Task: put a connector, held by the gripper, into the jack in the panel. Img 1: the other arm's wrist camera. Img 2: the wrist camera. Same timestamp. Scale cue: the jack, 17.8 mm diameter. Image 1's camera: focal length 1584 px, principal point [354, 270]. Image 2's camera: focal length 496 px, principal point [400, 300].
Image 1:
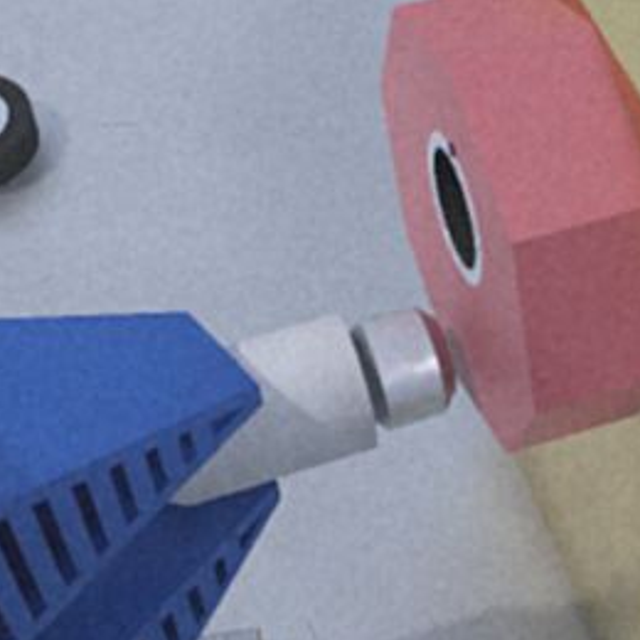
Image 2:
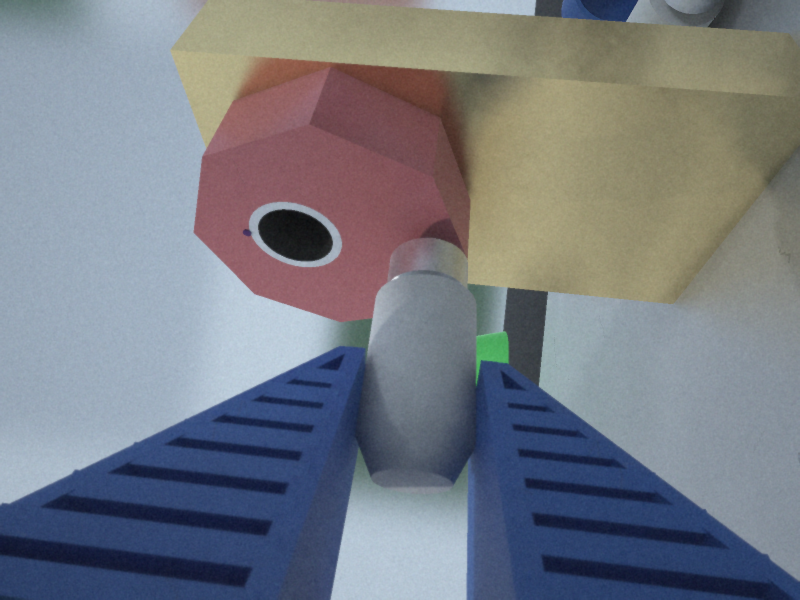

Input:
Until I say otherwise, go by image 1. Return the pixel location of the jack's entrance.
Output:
[454, 208]
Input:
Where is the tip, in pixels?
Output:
[443, 354]
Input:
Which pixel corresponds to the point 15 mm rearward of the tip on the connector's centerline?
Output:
[350, 382]
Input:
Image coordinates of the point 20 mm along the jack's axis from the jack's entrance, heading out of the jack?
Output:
[316, 246]
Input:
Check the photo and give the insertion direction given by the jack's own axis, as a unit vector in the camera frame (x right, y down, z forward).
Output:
[0.95, -0.26, 0.15]
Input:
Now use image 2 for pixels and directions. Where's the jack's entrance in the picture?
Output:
[295, 236]
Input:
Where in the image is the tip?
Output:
[429, 255]
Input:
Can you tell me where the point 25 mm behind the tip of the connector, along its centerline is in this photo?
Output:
[422, 351]
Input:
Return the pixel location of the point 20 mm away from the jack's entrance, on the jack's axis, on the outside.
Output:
[272, 305]
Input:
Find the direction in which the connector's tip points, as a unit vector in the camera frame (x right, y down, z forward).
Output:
[0.09, -0.81, 0.58]
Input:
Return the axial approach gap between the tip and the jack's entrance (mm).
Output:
2
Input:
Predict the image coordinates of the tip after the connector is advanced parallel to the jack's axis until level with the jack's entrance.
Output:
[430, 248]
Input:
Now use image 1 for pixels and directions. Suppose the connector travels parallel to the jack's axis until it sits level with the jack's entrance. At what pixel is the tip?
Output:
[458, 350]
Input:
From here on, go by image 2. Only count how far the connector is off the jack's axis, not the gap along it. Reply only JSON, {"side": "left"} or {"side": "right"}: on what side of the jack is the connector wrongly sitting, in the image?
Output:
{"side": "right"}
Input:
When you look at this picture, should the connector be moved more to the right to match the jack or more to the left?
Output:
left
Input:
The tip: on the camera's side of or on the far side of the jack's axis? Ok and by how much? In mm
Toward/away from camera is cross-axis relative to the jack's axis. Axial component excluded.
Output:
7 mm to the camera's side
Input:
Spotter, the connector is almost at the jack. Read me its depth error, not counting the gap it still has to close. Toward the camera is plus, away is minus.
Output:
+7 mm
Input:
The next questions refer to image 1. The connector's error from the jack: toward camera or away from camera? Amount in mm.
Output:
Away from camera, 25 mm.
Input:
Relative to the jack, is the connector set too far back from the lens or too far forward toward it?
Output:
Too far back from the lens, 25 mm.
